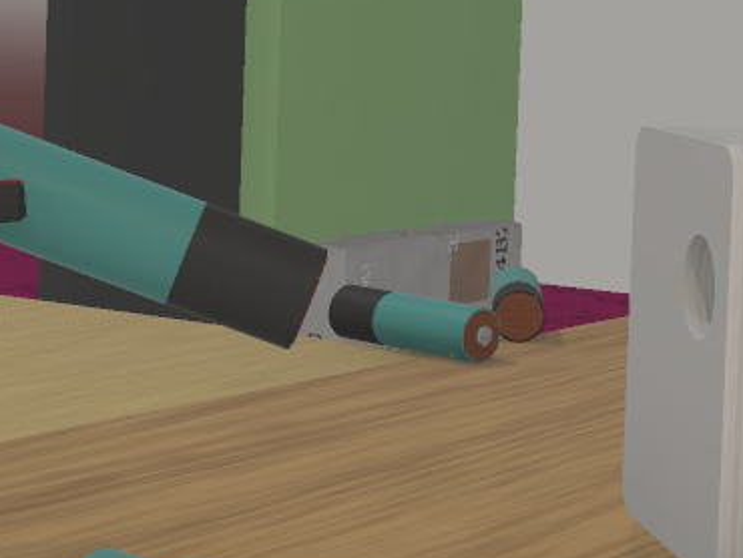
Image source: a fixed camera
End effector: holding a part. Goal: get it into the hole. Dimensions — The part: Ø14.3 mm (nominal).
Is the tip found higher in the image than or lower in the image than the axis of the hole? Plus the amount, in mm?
lower, 1.7 mm
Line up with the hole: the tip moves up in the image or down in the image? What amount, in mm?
up, 1.7 mm
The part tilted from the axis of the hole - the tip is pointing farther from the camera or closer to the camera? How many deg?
closer, 4.8 degrees
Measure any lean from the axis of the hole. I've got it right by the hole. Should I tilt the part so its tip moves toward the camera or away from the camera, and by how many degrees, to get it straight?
Tip away from the camera, 4.8°
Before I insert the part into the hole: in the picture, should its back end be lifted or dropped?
Dropped
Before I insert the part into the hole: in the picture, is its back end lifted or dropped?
Lifted
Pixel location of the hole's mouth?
(698, 287)
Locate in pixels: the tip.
(309, 299)
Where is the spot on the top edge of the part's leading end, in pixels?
(329, 249)
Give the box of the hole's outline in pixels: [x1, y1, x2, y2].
[682, 234, 714, 340]
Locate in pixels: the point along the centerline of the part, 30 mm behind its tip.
(94, 218)
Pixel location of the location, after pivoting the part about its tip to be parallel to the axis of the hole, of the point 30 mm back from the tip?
(76, 300)
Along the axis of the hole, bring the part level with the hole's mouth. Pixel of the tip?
(698, 299)
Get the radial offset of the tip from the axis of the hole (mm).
1.8 mm
